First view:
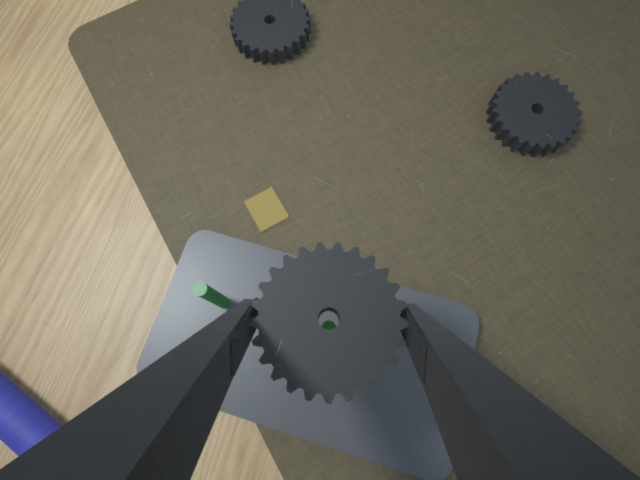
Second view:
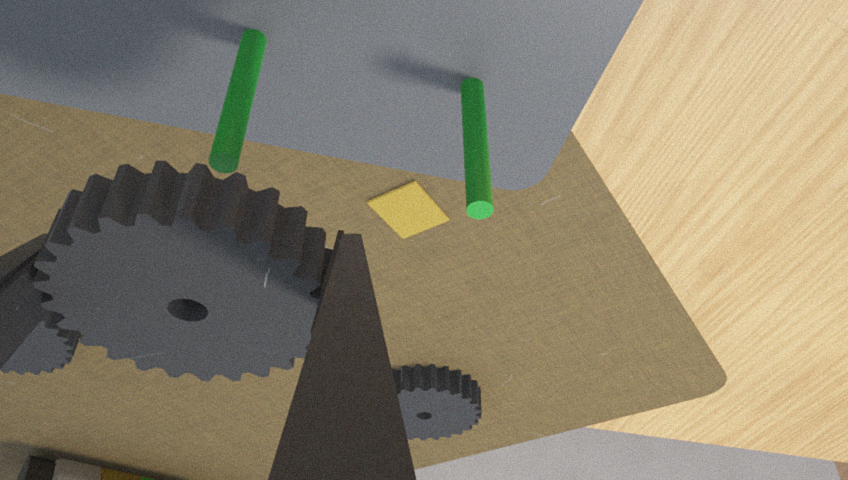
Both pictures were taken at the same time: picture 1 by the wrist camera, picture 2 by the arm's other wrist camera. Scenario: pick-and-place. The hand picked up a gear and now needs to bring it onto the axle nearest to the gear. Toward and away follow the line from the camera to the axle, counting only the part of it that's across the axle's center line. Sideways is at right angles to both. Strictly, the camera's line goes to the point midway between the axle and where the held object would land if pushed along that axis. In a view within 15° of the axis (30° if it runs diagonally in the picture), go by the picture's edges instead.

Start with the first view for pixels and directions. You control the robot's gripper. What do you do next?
It's lined up and straight, so slide it straight on.
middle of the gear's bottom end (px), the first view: (328, 321)
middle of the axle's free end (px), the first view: (328, 328)
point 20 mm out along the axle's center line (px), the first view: (329, 323)
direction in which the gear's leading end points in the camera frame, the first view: [0.01, 0.29, 0.96]
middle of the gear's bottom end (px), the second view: (200, 259)
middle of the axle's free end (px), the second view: (223, 163)
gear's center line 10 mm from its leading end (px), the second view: (189, 304)
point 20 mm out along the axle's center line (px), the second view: (204, 238)
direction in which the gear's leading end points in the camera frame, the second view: [0.01, -0.77, 0.64]
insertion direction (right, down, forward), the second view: [0.00, -0.77, 0.64]
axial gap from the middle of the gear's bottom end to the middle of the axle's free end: 25 mm
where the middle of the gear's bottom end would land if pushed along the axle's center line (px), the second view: (224, 164)
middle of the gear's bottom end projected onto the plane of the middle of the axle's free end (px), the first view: (328, 327)
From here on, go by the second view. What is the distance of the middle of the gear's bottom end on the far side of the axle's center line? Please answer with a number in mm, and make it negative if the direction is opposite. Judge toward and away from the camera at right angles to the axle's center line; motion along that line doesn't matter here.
0
